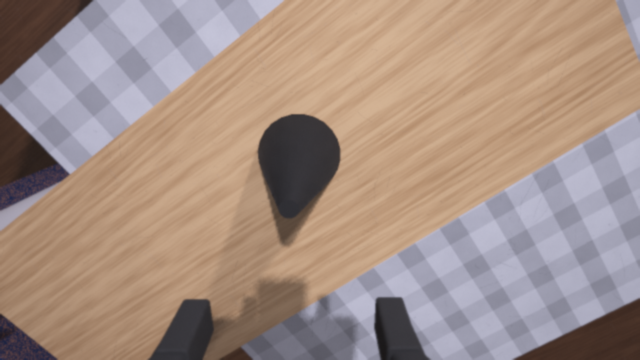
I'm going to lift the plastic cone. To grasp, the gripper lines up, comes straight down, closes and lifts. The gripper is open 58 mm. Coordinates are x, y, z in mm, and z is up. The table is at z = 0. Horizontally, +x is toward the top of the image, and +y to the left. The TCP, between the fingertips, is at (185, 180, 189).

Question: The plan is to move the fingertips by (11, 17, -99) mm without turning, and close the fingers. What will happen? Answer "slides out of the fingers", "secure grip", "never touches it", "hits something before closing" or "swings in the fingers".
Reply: secure grip

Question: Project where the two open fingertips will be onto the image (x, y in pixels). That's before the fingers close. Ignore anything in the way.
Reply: (229, 187) and (324, 186)
